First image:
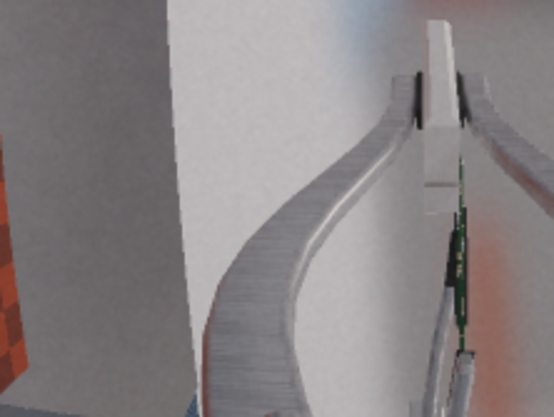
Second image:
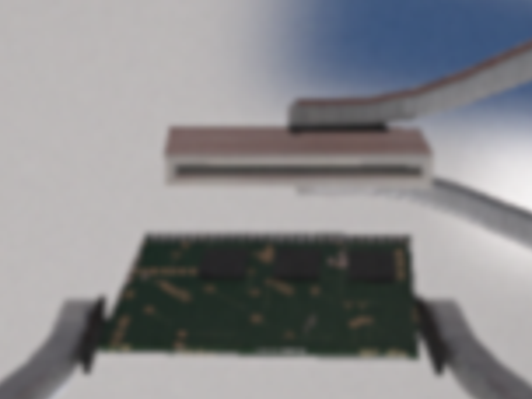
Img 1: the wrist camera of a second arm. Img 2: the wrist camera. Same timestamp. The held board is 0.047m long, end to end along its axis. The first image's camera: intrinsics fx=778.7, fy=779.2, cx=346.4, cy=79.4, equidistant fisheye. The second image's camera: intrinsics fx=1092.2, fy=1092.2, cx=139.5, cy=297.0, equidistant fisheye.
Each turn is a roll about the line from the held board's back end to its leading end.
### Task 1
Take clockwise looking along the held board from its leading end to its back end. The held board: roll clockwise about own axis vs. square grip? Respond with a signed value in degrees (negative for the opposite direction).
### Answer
2
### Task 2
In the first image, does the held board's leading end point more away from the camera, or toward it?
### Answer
toward
